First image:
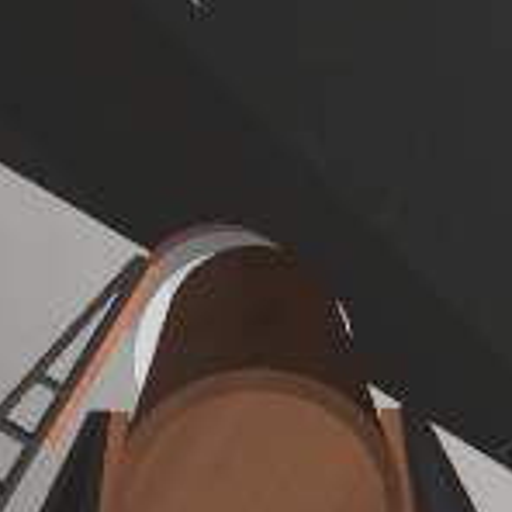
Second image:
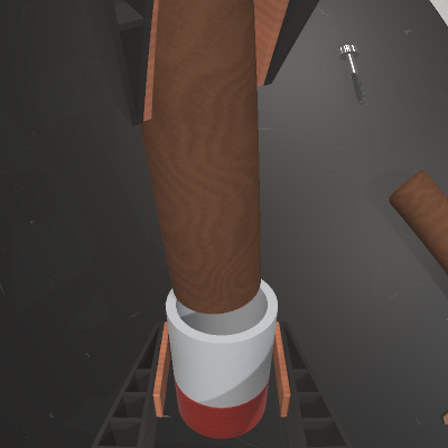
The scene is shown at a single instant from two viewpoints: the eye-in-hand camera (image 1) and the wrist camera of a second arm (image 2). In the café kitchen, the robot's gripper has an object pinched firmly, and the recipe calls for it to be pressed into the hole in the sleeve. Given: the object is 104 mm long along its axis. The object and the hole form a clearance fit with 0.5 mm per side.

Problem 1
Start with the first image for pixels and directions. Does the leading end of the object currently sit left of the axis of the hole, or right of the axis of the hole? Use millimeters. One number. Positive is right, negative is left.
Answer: 1.4
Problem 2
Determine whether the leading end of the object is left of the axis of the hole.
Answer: no
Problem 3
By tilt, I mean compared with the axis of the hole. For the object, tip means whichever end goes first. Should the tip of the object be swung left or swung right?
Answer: It should be swung left.
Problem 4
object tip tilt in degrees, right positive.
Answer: 6
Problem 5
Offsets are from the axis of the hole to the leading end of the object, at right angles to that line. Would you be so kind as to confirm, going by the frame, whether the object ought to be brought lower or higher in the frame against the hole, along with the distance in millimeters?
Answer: Lower, 5.5 mm
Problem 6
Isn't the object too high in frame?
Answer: Yes
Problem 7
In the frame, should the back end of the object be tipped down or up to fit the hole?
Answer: up
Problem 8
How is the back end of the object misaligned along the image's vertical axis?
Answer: Tilted down
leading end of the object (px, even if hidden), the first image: (254, 331)
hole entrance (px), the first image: (244, 357)
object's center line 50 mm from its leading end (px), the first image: (254, 397)
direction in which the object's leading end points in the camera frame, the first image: [-0.03, -0.27, 0.96]
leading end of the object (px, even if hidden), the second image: (216, 284)
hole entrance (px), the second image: (221, 302)
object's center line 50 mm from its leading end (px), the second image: (203, 162)
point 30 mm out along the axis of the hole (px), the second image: (221, 231)
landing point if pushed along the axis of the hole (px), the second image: (216, 292)
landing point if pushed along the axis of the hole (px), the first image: (251, 328)
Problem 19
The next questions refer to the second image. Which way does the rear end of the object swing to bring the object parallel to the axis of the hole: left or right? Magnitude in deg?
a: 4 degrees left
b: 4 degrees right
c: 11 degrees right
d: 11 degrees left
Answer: b
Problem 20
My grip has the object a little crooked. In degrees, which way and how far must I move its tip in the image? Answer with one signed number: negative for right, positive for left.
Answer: 4°
